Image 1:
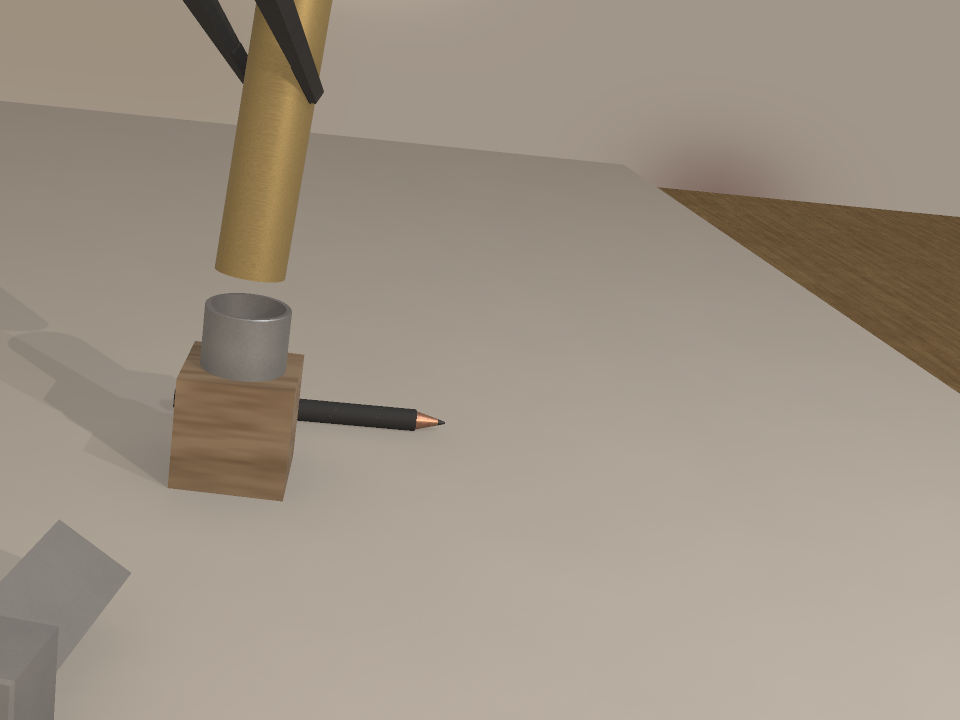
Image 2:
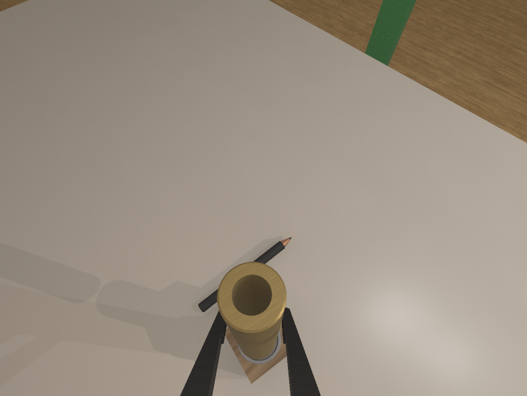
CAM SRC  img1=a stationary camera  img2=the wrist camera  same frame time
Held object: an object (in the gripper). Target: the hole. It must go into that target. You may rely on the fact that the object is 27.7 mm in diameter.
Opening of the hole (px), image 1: [248, 306]
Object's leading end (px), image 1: [250, 272]
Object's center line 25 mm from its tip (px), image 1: [260, 210]
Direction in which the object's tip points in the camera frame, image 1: [-0.20, 0.95, 0.24]
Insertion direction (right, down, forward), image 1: [-0.15, 0.93, 0.33]
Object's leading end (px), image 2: [257, 337]
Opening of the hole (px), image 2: [259, 338]
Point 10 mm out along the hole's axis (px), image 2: [258, 338]
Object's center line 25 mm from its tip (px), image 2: [256, 332]
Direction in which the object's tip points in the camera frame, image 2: [0.00, 0.56, 0.83]
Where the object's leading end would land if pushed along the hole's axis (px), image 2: [257, 338]
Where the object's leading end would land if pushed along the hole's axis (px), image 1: [247, 305]
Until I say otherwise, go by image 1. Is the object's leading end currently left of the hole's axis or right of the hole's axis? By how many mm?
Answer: 0.8 mm left
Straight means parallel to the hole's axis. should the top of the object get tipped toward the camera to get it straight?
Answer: yes
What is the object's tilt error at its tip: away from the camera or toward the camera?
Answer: The tip is off by 5° toward the camera.
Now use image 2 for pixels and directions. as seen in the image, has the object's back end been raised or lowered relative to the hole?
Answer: it's been raised.
